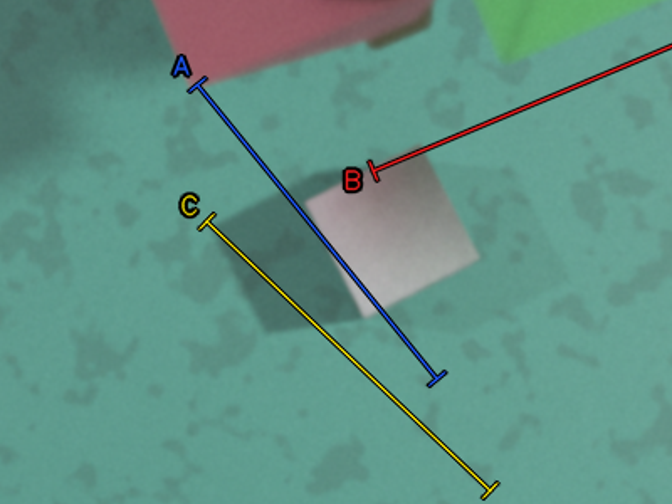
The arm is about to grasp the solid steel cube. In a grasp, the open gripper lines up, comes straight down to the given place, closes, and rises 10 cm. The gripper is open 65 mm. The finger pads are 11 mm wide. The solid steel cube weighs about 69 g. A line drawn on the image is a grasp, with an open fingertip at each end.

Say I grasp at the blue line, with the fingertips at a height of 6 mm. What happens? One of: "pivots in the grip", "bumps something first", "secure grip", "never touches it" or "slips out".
secure grip
